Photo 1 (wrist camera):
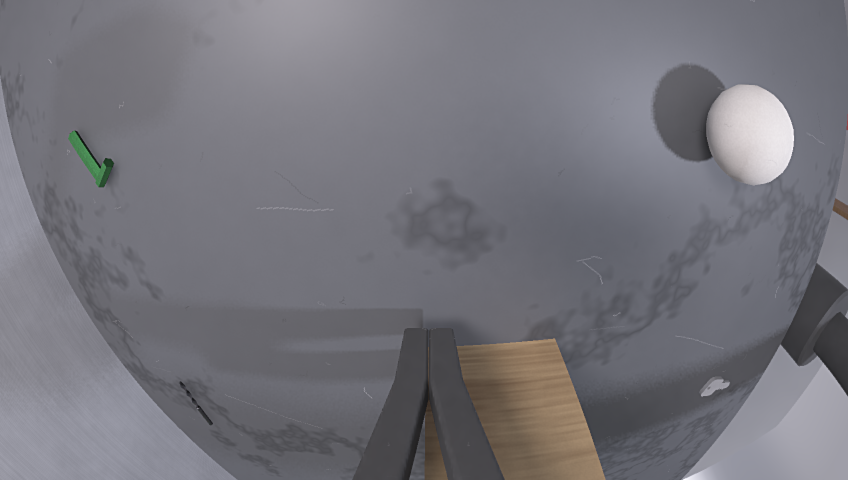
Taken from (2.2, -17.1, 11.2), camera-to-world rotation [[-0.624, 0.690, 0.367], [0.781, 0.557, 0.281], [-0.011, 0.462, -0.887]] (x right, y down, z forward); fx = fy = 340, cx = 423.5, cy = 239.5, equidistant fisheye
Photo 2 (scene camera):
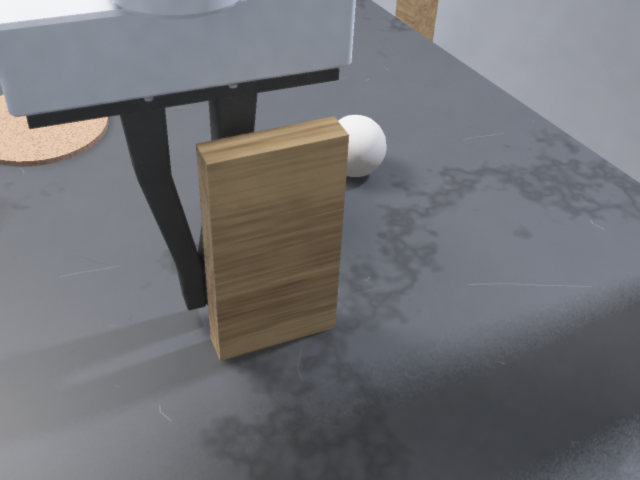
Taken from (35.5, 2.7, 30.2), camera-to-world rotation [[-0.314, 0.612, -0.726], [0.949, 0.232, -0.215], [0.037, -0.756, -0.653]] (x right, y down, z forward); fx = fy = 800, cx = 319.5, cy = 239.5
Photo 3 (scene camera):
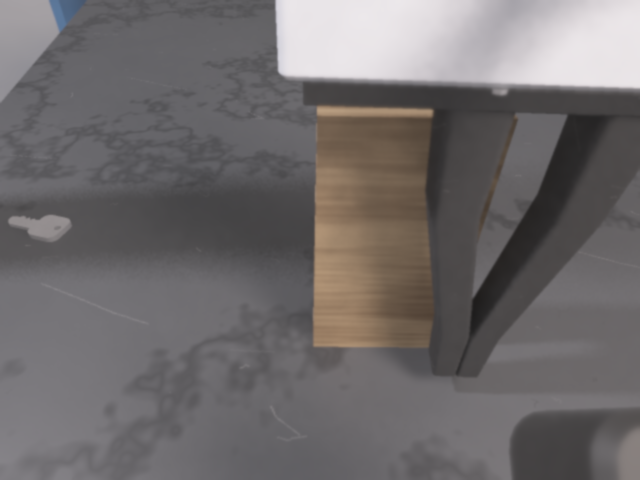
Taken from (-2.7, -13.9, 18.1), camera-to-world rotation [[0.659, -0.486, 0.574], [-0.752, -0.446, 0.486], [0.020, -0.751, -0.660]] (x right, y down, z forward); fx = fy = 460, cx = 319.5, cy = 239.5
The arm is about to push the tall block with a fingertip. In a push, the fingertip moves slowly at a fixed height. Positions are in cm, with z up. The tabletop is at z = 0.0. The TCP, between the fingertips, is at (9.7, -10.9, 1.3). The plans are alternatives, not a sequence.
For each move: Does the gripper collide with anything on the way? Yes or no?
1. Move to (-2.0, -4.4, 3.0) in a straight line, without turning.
No
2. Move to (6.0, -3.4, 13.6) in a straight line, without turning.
Yes
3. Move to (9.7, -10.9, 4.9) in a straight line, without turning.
No
